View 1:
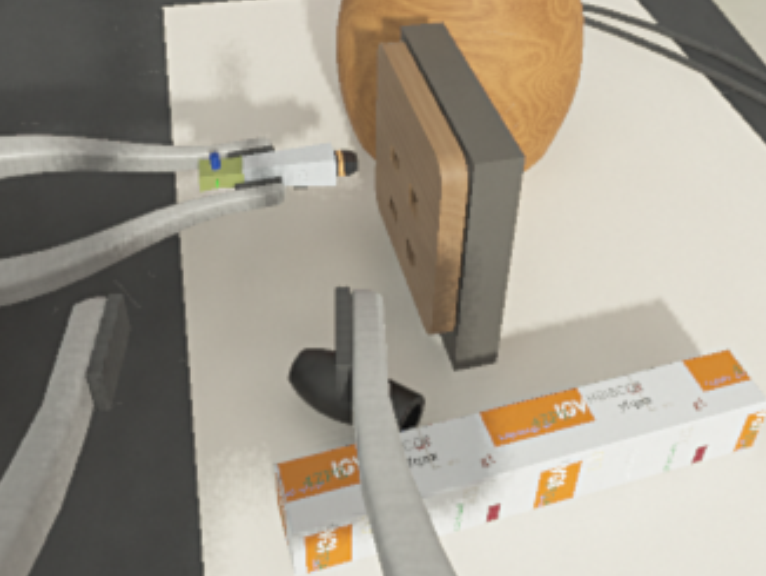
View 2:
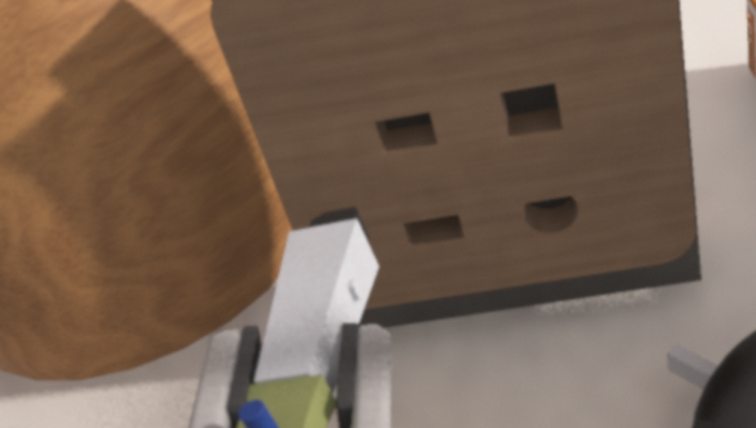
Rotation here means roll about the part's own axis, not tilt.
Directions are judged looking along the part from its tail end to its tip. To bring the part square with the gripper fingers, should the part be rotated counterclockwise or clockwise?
clockwise
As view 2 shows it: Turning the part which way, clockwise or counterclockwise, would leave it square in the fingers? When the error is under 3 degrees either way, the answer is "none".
clockwise
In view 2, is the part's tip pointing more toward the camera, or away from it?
away
